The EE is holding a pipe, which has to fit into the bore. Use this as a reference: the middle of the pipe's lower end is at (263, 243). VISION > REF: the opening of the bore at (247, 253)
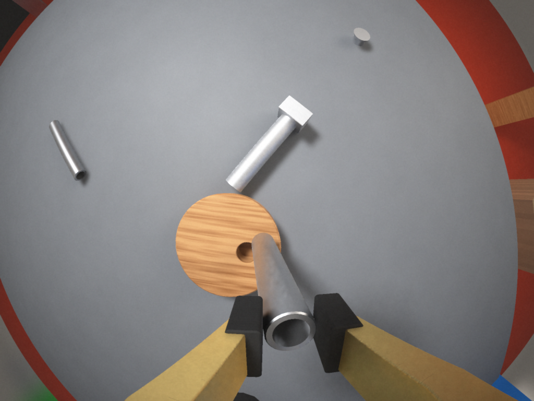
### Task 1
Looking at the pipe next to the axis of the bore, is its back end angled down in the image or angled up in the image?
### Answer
down
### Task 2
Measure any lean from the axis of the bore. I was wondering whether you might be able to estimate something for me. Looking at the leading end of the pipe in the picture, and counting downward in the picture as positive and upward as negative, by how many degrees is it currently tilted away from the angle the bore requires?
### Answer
-4°
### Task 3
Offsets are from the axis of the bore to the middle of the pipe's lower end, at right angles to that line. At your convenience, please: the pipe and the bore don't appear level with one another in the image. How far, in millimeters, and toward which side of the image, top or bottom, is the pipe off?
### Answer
Toward the top, 12.6 mm
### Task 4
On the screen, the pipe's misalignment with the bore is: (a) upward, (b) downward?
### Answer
(a) upward
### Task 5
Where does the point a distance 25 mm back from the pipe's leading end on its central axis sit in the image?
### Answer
(265, 253)
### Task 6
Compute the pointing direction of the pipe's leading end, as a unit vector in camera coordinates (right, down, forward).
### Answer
[-0.11, -0.10, 0.99]
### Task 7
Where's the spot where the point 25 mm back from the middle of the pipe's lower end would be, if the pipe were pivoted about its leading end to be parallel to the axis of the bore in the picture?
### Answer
(262, 251)
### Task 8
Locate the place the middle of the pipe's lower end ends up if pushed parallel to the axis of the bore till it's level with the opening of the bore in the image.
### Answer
(263, 240)
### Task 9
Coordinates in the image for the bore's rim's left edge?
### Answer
(236, 252)
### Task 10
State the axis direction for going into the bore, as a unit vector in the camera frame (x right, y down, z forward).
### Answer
[0.00, -0.04, 1.00]
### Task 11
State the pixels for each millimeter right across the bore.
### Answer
1.0
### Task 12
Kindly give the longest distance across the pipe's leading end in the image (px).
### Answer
23 px
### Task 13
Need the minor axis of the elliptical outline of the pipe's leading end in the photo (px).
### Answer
22 px
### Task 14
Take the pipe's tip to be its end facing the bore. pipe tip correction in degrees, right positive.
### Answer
6
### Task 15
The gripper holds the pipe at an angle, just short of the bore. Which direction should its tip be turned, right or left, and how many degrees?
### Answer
Right, 6 degrees
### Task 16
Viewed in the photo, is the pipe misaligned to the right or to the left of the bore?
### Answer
Right
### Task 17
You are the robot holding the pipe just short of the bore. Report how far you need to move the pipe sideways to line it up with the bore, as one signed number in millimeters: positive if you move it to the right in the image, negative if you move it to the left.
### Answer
-15.5 mm
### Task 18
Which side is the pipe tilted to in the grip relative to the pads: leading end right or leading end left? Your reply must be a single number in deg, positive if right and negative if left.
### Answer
-6
